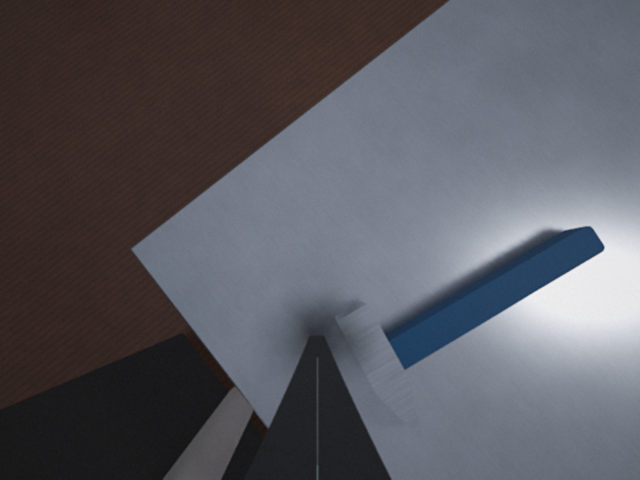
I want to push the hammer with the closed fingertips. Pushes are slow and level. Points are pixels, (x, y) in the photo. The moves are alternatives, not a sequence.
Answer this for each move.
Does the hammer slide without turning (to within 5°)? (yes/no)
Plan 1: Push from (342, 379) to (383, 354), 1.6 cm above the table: yes
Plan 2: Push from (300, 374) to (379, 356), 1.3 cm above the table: yes
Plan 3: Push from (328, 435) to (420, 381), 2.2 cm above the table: no
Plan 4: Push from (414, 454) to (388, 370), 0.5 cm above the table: no
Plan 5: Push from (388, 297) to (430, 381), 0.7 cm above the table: no
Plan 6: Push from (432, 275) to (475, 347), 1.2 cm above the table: no
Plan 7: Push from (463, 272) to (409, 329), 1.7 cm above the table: no
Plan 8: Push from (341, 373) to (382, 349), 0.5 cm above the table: yes
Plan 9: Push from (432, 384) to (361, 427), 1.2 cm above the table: no
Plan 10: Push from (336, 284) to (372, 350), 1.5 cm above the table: no
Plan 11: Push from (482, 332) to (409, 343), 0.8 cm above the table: no
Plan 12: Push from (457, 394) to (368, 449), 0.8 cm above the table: no
